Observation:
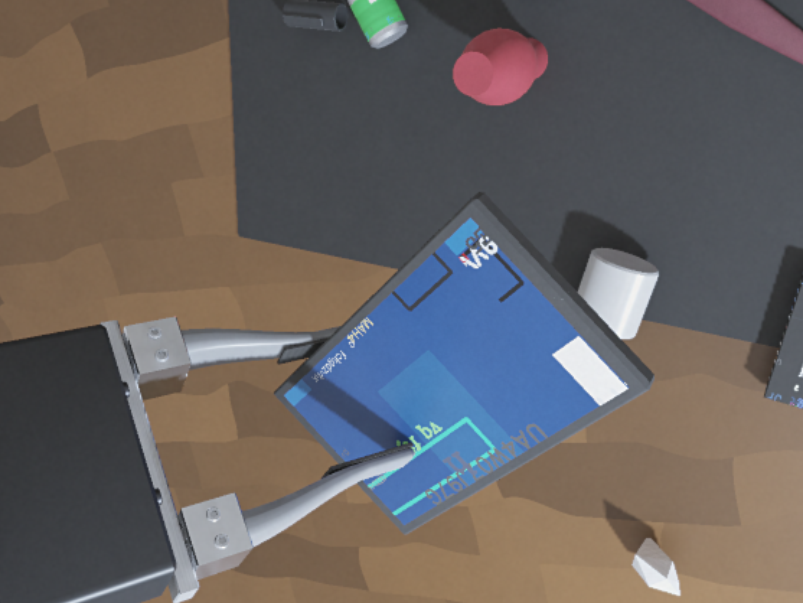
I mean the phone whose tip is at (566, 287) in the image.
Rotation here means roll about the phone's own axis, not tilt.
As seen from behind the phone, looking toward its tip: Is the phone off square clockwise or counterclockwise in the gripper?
clockwise
